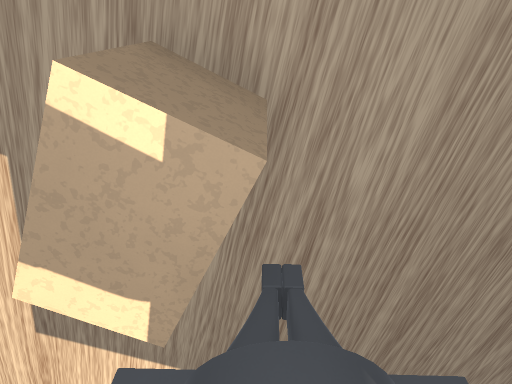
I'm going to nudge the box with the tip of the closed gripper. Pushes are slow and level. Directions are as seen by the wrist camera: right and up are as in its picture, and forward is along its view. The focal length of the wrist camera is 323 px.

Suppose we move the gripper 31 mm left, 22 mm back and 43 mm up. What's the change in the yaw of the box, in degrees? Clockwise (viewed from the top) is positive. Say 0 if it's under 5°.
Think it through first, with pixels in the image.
The push goes from (280, 280) to (207, 187).
In the image, it goes mostly up.
The center of mass is at (157, 184). Projected to the push's height, it's at (132, 223).
The push's line passes right of the center of mass.
Pushing up, right of the center of mass, turns it counterclockwise.
Answer: -21

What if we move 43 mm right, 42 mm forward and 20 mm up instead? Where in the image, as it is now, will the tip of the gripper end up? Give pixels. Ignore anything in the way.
(346, 227)

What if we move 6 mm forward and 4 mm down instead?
(280, 285)

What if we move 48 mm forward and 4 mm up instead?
(274, 251)
